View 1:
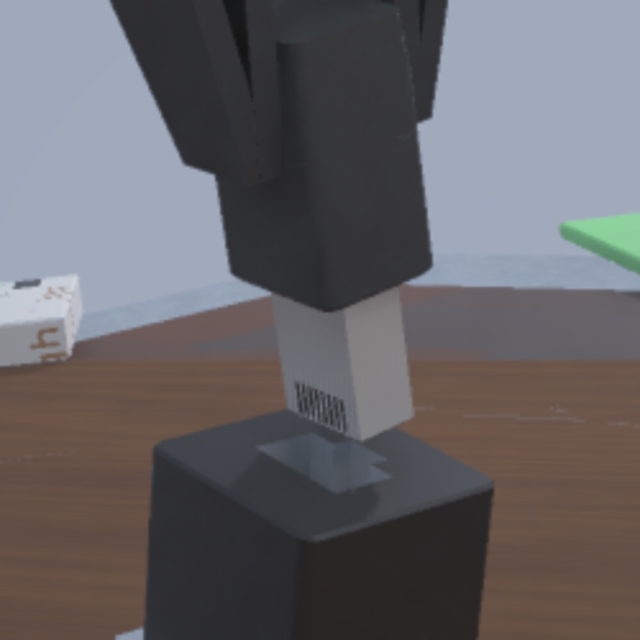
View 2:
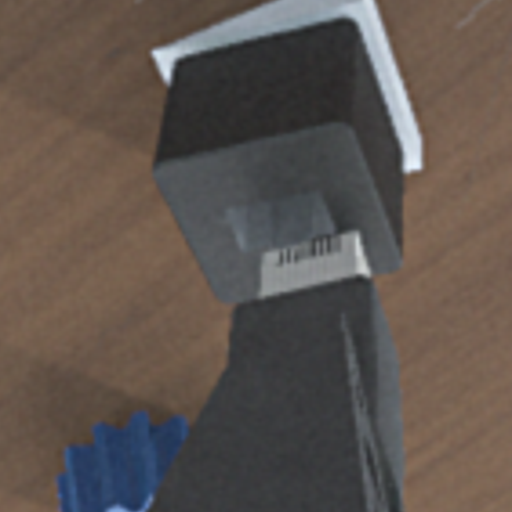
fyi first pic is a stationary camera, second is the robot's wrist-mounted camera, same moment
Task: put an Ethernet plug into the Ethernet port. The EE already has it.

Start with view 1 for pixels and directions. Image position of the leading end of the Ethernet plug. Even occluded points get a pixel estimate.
(350, 415)
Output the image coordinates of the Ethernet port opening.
(323, 462)
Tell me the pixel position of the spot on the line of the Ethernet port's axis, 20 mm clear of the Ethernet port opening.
(339, 265)
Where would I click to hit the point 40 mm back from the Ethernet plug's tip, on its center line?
(297, 19)
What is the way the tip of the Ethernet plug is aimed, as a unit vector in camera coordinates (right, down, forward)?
[0.10, 0.90, 0.43]
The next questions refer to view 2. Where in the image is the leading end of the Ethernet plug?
(317, 263)
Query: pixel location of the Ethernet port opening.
(280, 221)
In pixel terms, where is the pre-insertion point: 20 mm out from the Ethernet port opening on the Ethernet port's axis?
(268, 340)
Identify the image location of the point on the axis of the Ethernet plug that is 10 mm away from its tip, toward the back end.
(316, 309)
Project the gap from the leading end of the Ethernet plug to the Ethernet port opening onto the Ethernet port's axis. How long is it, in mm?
2.5 mm
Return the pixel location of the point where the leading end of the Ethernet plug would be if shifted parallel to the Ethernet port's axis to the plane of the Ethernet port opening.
(318, 249)
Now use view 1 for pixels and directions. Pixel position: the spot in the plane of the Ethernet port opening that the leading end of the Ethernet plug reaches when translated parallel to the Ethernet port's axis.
(348, 439)
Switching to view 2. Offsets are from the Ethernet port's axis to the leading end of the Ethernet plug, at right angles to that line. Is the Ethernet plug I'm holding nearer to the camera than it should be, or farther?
It's farther than it should be.
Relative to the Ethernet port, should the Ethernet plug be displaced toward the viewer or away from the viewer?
Toward the viewer
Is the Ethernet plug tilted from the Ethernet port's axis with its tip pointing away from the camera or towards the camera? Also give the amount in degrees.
Away, 11°
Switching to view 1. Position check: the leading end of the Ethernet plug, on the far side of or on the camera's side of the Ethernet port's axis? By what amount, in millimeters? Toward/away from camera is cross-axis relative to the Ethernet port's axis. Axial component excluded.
Far side, 5.9 mm
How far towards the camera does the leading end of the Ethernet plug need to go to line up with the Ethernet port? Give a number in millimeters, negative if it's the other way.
+5.9
